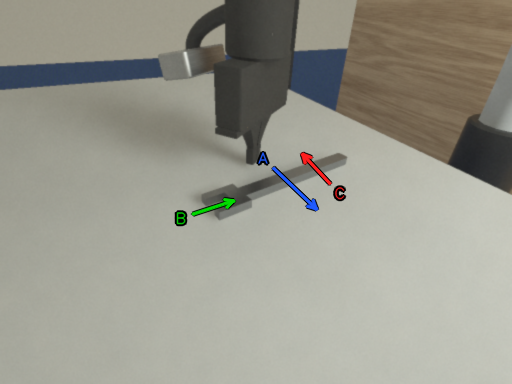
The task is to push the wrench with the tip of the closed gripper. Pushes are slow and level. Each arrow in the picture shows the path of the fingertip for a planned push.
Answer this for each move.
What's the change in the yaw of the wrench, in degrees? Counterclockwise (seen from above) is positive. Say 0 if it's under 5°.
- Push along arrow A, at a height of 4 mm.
-39
